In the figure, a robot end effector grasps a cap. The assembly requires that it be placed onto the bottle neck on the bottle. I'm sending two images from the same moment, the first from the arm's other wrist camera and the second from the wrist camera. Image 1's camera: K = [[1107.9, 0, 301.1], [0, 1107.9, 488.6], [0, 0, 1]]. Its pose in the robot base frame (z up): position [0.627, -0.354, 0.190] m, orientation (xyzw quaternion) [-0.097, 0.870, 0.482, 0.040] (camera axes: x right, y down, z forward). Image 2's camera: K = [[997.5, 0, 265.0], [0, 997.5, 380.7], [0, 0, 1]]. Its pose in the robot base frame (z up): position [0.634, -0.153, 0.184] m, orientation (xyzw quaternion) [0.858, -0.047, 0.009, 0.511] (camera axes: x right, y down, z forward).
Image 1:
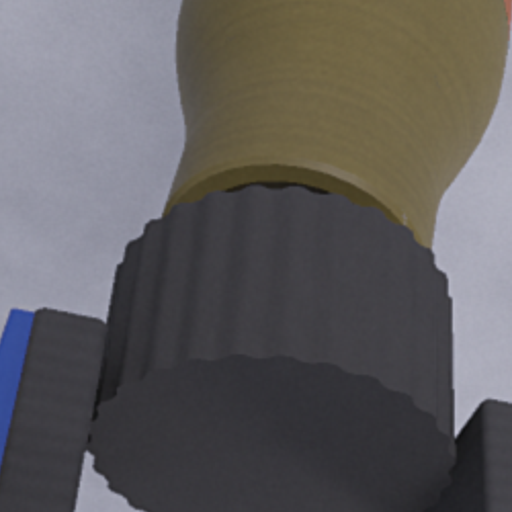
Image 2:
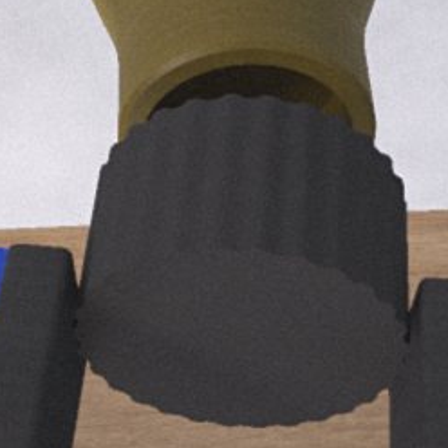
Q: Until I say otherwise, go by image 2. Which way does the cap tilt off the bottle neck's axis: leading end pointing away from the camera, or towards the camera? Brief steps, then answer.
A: If it were straight, the cap would be seen about 52° from end-on
It's seen about 50° from end-on
Its rear end leans 52 - 50 = 2° towards the camera, so its leading end points away from the camera
Final answer: Away

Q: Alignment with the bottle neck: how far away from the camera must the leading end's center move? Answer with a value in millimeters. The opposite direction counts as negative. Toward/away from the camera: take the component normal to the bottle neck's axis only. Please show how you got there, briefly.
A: Image 2: leading end at (251, 209), bottle neck at (248, 144)
Image 1: leading end at (282, 309), bottle neck at (290, 268)
Let g be the gap along the axis, d the offset away from image 2's camera, and s the offset to the right in image 2
s ≈ -0.1 mm
In image 2 it looks 8.1 mm out along the axis: 0.74 g + 0.67 d = 8.1
In image 1 it looks 4.8 mm out along the axis: 0.73 g - 0.68 d = 4.8
Solving: g = 8.8 mm, d = 2.4 mm
Final answer: -2.4

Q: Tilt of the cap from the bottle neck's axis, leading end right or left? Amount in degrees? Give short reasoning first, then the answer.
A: Leading end at (251, 209)
20 mm back along its center line: (241, 340)
If it were straight, that would be at (261, 342)
The difference has a component of 19.6 px left
At about 8.43 px/mm, that's 19.6 / 8.43 = 2.3 mm
Its rear end leans asin(2.3 / 20) = 7° that way, so its leading end points right
Final answer: Right, 7°
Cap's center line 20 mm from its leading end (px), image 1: (271, 454)
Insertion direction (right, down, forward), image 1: [0.16, -0.83, 0.53]
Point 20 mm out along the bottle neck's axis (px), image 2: (257, 270)
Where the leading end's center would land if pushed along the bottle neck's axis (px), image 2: (247, 156)
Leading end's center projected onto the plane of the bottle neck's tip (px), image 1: (295, 255)
